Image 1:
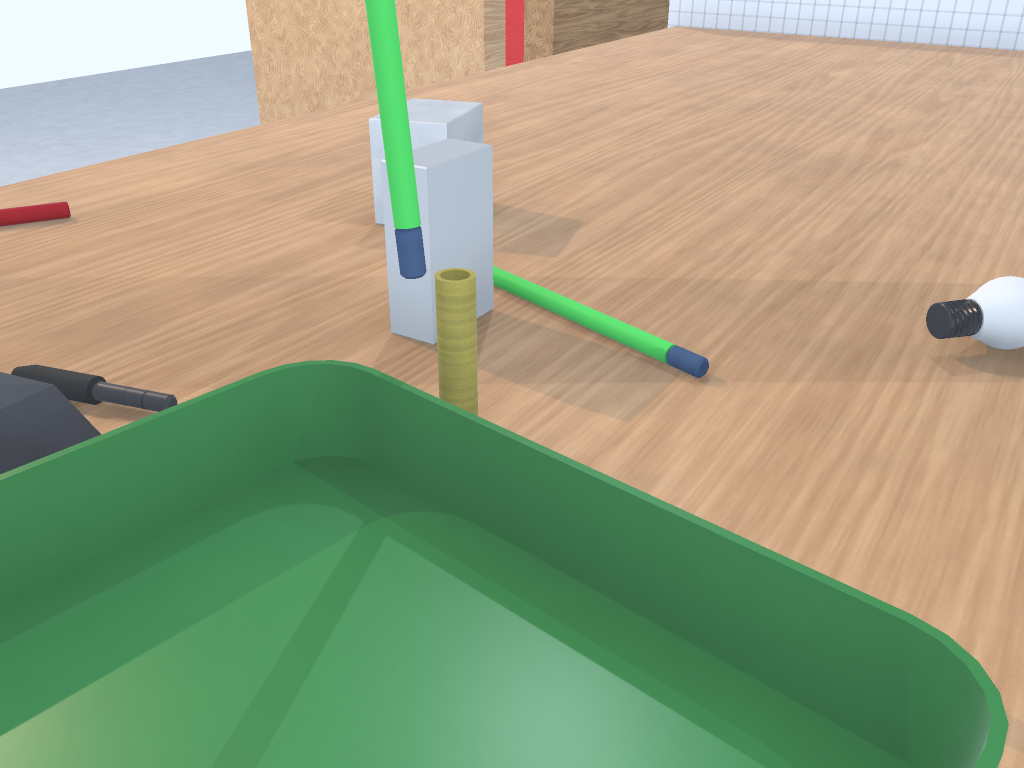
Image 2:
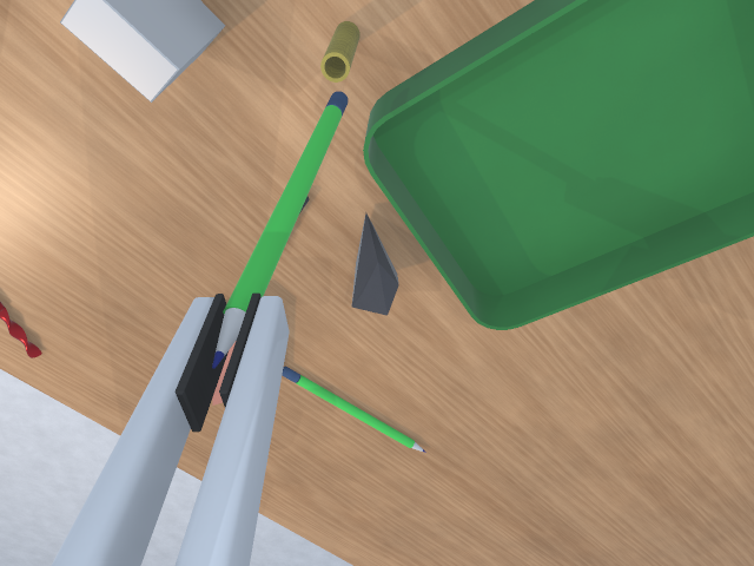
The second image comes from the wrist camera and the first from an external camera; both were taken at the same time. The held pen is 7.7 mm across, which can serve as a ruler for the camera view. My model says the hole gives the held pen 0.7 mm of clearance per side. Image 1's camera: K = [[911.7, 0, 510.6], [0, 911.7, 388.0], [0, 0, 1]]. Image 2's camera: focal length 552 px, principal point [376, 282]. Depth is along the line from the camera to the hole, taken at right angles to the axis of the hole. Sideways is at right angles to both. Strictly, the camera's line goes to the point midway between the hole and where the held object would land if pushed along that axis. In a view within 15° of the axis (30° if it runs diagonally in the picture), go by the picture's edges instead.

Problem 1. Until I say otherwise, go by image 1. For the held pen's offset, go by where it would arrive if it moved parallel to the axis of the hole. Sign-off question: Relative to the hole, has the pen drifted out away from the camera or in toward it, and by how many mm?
In toward the camera, 3.9 mm

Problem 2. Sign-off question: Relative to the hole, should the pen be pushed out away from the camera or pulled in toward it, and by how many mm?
Out away from the camera, 3.9 mm

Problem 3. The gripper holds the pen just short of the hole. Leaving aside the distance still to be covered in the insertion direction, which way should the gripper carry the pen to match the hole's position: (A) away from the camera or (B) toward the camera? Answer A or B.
A

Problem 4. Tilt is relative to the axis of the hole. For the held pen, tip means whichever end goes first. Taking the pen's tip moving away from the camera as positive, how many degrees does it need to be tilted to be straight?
4°

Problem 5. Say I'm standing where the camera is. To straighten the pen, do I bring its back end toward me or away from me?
Toward

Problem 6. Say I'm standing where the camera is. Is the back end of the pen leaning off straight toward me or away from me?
Away

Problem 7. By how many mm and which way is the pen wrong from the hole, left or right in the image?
12.2 mm left

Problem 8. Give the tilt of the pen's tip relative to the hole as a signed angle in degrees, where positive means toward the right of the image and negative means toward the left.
+4°

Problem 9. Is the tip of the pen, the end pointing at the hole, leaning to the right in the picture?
Yes
